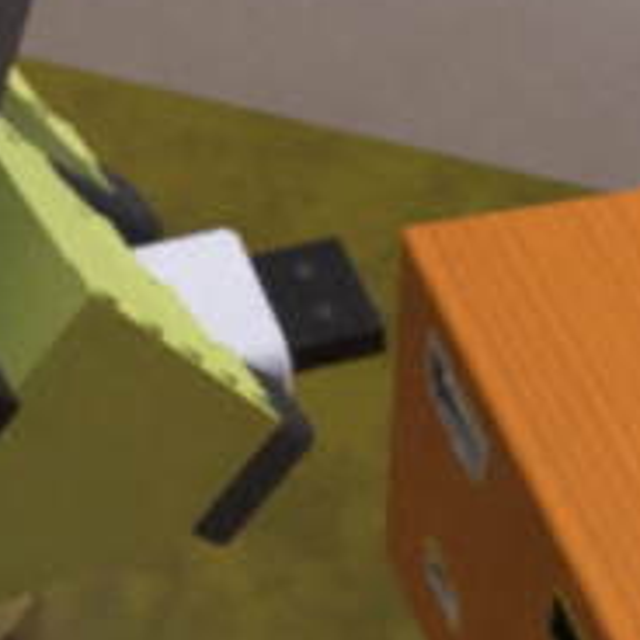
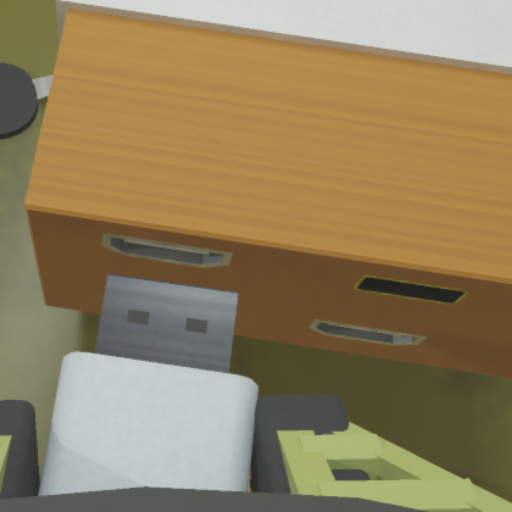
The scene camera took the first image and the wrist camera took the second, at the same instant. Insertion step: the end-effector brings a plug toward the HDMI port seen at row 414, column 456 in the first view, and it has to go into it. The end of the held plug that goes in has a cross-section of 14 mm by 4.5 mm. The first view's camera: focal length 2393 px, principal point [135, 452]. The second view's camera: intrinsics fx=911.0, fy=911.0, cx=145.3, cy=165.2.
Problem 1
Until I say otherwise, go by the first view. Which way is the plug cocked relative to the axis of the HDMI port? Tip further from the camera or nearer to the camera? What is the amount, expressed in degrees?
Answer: Nearer, 3 deg
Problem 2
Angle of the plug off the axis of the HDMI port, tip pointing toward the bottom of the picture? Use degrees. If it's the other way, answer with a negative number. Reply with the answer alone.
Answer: -3
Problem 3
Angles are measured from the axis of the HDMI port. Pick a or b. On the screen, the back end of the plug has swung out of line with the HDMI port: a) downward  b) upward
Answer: a
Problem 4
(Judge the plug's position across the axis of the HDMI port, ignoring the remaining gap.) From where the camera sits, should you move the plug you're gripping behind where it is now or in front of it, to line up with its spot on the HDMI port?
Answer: Behind
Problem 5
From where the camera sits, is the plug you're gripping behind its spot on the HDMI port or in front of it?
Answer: In front
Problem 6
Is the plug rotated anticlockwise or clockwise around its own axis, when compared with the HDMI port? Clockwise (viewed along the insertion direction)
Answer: Anticlockwise
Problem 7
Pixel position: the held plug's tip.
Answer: [363, 301]
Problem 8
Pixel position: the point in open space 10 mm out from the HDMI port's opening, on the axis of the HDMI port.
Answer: [351, 433]
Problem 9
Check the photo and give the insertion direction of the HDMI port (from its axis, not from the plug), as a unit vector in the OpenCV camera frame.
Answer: [0.97, -0.17, 0.14]
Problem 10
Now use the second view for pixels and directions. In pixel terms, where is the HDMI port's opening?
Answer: [166, 252]
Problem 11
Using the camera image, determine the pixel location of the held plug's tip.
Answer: [172, 287]
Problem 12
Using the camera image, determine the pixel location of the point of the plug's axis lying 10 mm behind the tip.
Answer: [159, 379]
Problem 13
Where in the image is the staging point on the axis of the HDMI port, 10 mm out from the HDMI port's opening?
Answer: [155, 327]
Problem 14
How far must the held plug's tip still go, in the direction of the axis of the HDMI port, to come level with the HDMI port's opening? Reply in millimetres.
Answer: 10 mm
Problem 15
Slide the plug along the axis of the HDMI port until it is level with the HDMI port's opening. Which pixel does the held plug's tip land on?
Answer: [184, 205]
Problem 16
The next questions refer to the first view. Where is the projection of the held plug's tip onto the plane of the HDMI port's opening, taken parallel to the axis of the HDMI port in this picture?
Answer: [471, 283]
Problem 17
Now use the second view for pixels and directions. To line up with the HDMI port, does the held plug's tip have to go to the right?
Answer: No
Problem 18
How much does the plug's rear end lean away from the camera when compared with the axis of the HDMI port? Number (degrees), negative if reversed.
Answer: 4
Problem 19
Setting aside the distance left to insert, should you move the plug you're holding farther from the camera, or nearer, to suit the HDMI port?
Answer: Farther
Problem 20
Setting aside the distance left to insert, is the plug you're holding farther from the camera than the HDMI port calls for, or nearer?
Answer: Nearer
